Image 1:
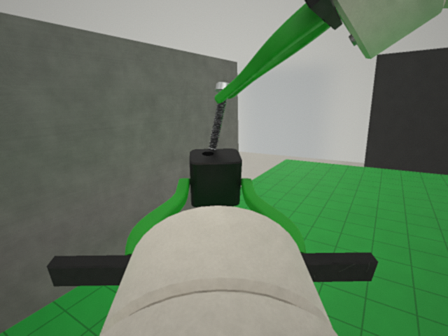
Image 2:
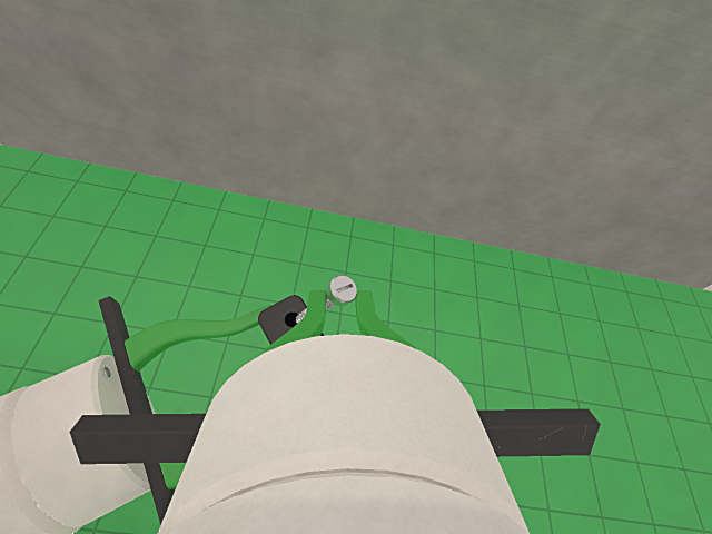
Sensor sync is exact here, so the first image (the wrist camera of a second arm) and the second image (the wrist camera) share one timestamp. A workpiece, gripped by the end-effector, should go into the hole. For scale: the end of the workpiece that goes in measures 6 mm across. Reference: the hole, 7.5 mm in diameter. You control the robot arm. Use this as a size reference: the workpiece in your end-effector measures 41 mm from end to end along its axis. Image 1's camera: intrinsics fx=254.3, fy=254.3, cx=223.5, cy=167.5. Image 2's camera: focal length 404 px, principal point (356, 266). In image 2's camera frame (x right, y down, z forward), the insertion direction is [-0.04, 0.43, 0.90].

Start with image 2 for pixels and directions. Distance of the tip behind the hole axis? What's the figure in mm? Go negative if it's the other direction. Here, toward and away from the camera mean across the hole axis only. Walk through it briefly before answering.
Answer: Image 2: tip at (301, 320), hole at (292, 319)
Image 1: tip at (212, 149), hole at (207, 153)
Let g be the gap along the axis, d the offset away from image 2's camera, and s the offset to the right in image 2
s ≈ 3.9 mm
In image 2 it looks -1.7 mm out along the axis: 0.33 g + 0.94 d - 0.03 s = -1.7
In image 1 it looks 2.6 mm out along the axis: 0.92 g + 0.07 d + 0.38 s = 2.6
Solving: g = 1.4 mm, d = -2.2 mm
Answer: -2.2

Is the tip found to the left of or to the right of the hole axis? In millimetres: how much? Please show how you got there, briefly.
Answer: Tip at (301, 320), hole at (292, 319)
Gap along the axis ≈ 1.4 mm
Pushed straight in, it lands at (301, 321)
Its miss has a component of 8.7 px to the right
Scale that way ≈ 2.21 px/mm
Offset = 8.7 / 2.21 = 3.9 mm
Answer: 3.9 mm right

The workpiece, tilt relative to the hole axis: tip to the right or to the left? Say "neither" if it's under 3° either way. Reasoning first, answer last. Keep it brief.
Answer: Tip at (301, 320)
30 mm back along its center line: (331, 298)
If it were straight, that would be at (295, 296)
The difference has a component of 34.0 px to the right
At about 2.56 px/mm, that's 34.0 / 2.56 = 13.3 mm
Its tail end leans asin(13.3 / 30) = 26° that way, so its tip points to the left
Answer: Left
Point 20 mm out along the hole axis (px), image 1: (207, 122)
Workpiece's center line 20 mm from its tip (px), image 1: (218, 118)
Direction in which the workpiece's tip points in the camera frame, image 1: [-0.20, 0.98, 0.01]
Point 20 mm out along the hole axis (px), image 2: (287, 304)
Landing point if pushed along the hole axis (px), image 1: (212, 151)

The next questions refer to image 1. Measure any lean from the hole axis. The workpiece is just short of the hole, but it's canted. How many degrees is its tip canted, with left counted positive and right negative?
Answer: +11°

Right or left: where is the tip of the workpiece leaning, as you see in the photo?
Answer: left

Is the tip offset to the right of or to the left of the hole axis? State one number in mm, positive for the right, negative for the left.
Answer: 2.8

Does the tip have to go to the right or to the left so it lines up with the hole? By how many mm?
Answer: 2.8 mm left
